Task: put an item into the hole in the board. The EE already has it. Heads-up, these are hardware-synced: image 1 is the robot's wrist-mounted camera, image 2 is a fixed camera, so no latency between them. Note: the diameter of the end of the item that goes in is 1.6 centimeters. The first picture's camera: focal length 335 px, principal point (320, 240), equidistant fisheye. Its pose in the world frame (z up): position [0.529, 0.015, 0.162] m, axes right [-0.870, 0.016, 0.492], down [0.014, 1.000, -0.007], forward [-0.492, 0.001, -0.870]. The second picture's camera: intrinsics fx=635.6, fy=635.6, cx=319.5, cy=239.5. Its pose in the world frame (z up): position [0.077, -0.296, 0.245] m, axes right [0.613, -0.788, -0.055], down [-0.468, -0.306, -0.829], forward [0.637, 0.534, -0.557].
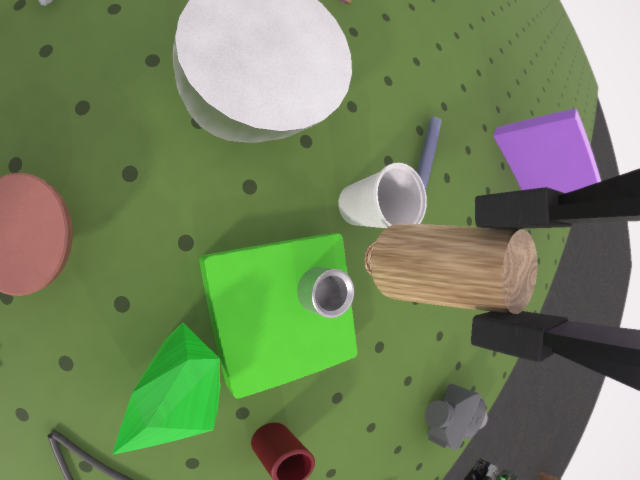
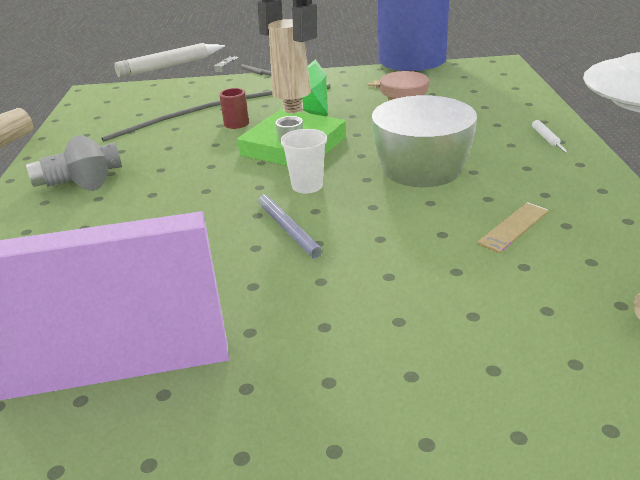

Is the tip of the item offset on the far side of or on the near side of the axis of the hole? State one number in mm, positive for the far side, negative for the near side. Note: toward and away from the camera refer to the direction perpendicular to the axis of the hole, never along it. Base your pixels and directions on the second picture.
-19.4

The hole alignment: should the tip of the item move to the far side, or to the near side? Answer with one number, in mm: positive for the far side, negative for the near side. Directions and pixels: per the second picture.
19.4

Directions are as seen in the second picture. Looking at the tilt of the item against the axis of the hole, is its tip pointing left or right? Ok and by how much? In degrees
1° right

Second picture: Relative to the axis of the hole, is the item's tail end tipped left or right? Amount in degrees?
1° left

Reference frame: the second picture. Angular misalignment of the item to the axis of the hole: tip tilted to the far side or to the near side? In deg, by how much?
1° to the near side

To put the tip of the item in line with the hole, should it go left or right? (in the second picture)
left

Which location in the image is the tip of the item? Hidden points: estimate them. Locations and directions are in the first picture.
(377, 259)

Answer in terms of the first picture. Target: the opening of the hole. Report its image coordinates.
(334, 293)

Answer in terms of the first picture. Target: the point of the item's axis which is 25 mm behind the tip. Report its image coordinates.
(419, 263)

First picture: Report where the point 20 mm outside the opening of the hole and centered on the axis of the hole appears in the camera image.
(359, 300)

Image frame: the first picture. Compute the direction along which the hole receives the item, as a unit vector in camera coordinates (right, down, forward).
[-0.49, 0.01, 0.87]

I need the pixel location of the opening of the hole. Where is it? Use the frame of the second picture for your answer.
(289, 121)

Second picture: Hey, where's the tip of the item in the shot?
(293, 110)

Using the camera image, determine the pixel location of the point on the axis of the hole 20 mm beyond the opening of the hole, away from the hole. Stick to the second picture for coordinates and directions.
(287, 98)

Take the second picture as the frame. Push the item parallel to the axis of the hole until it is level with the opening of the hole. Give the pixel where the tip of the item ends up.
(295, 130)

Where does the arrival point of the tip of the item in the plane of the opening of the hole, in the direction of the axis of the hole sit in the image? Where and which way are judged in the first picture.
(354, 257)

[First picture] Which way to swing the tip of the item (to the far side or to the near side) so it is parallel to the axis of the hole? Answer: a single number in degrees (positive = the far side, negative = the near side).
0

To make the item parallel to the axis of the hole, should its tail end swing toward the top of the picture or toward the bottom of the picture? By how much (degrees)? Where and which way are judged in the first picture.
1° up
